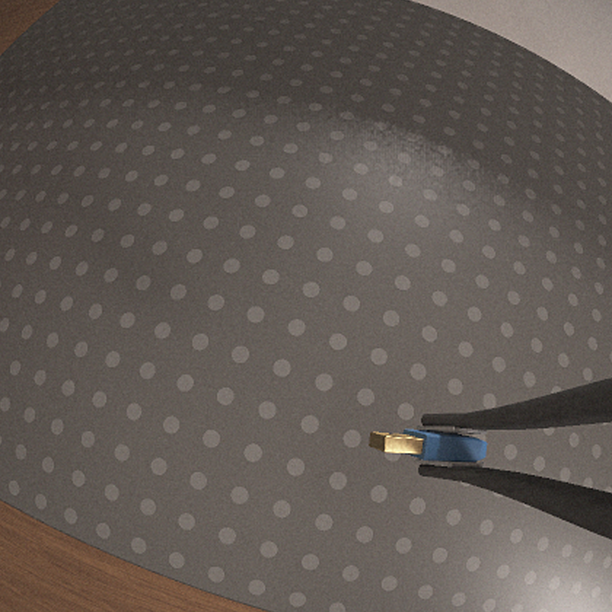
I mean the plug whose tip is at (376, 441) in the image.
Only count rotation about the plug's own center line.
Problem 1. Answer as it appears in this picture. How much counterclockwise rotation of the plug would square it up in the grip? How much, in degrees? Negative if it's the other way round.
6

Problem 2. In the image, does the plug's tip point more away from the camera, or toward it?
Toward

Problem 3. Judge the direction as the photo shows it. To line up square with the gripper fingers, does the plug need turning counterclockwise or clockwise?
Counterclockwise
